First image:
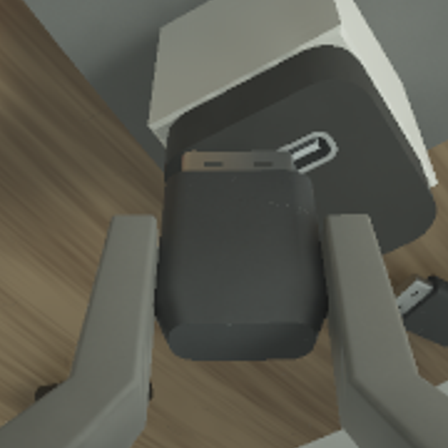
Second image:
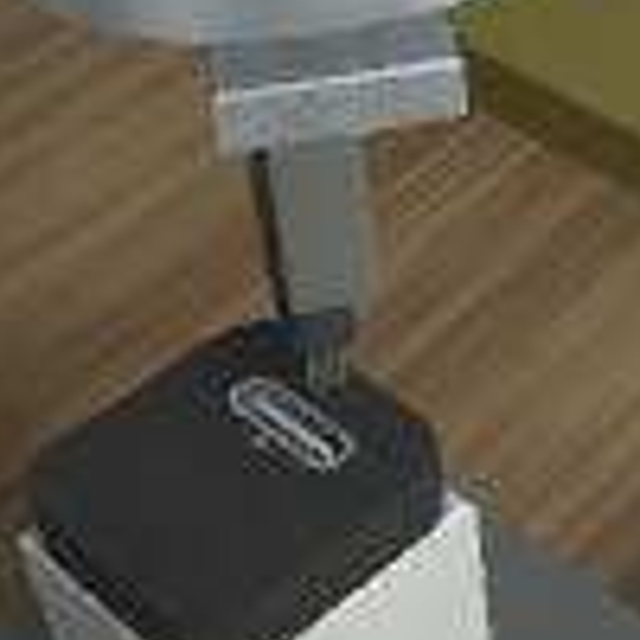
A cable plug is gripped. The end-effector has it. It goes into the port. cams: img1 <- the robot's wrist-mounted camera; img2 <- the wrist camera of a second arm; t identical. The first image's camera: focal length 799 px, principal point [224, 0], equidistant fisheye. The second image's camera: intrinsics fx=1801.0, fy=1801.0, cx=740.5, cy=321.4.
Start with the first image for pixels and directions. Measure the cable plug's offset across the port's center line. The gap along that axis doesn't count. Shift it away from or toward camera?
Away
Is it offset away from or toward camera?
Toward
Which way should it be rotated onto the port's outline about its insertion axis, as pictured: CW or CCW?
CCW
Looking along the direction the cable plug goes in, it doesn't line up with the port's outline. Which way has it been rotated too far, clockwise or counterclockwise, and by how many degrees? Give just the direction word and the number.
clockwise 32
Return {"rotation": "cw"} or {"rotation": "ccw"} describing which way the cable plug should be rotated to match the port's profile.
{"rotation": "ccw"}
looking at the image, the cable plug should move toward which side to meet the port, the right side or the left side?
the right side
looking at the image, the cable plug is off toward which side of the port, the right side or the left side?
the left side
